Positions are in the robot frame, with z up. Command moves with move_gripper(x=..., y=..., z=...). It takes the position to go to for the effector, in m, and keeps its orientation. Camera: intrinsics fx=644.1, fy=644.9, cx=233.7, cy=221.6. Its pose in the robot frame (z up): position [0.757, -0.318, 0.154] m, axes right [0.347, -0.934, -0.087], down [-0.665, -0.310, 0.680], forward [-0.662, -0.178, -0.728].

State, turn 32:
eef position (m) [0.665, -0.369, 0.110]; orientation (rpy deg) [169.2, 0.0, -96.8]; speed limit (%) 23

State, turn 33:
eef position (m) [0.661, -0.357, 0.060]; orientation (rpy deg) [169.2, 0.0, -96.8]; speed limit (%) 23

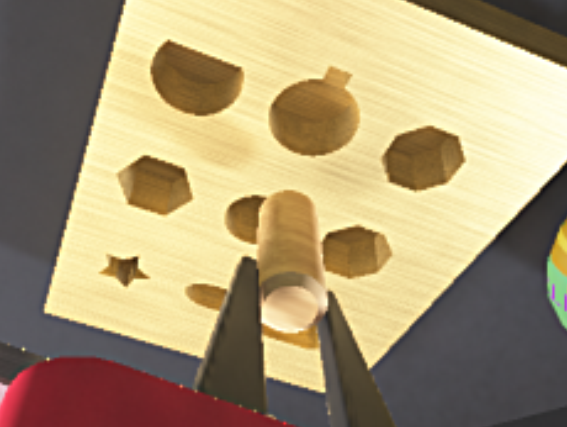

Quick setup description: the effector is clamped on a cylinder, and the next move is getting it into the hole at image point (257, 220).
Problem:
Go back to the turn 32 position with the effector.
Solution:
move_gripper(x=0.665, y=-0.369, z=0.110)
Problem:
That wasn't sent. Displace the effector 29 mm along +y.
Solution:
move_gripper(x=0.661, y=-0.328, z=0.060)
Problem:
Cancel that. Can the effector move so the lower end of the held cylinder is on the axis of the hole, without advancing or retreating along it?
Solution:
move_gripper(x=0.645, y=-0.354, z=0.060)
